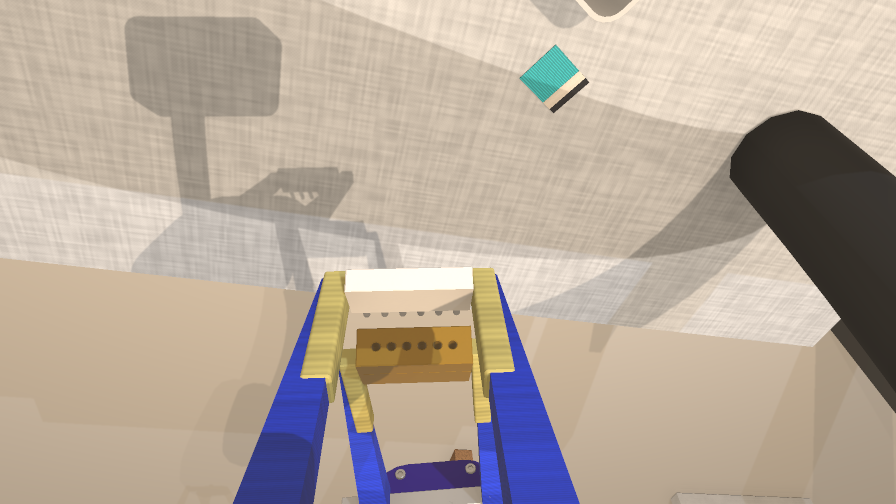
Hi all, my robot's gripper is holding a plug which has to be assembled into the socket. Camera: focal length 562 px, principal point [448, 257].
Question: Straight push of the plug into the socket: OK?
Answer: Yes. It's lined up and straight, so slide it straight in.
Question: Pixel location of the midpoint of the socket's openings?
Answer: [414, 345]
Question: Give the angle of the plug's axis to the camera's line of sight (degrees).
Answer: 21
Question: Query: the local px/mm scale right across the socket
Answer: 3.0
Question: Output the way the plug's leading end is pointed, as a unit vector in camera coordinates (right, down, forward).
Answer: [-0.03, 0.45, 0.89]
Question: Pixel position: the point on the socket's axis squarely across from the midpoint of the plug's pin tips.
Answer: [411, 313]
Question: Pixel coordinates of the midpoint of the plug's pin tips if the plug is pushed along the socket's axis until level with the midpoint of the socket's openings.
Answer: [414, 345]
